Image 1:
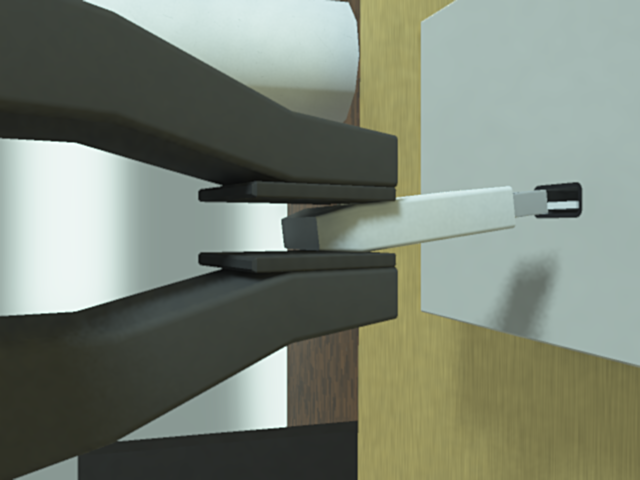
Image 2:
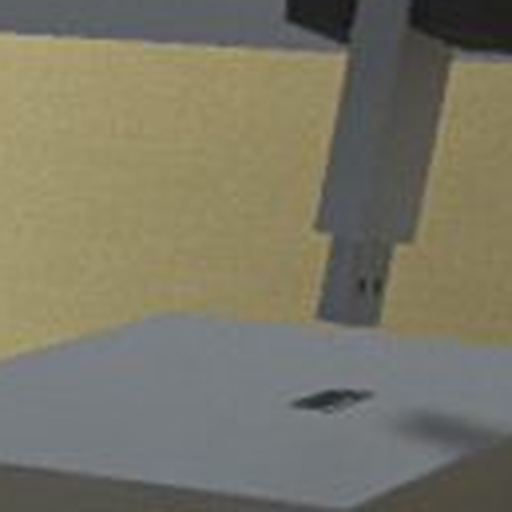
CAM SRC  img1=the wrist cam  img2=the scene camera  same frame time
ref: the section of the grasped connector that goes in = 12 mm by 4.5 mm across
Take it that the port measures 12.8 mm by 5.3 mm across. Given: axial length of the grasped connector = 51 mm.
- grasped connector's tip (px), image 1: [524, 202]
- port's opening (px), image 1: [556, 201]
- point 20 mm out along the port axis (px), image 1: [475, 199]
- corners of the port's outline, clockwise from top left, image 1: [536, 190], [578, 186], [578, 212], [536, 214]
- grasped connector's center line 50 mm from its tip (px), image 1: [305, 232]
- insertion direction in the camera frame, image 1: [0.94, 0.00, 0.34]
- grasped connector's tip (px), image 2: [347, 323]
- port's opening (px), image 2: [332, 399]
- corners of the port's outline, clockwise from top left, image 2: [294, 405], [335, 390], [369, 394], [329, 409]
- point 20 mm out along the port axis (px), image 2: [335, 258]
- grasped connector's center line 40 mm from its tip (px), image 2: [404, 37]
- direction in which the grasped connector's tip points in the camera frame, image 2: [-0.19, 0.96, 0.21]
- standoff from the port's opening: 10.5 mm
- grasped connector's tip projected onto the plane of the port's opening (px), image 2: [345, 396]
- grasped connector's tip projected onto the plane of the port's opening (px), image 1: [566, 203]
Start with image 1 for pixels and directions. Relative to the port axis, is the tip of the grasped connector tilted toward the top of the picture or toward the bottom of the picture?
up
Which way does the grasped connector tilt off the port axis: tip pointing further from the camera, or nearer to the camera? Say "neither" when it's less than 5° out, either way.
further
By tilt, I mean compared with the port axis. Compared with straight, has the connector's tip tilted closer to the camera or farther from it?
Farther from the camera.
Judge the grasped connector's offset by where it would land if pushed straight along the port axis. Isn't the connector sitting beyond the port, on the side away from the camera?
No
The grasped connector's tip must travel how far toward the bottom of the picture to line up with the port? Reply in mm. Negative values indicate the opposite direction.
-0.4
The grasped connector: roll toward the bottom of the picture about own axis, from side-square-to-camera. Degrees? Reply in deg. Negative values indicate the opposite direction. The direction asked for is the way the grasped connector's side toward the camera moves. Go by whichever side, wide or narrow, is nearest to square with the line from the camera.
4
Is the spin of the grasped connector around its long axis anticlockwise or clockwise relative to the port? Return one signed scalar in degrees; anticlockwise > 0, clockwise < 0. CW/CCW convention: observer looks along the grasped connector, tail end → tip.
0
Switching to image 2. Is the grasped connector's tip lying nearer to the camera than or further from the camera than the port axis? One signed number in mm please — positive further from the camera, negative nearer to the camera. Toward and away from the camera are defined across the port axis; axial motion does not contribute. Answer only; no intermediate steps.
2.3
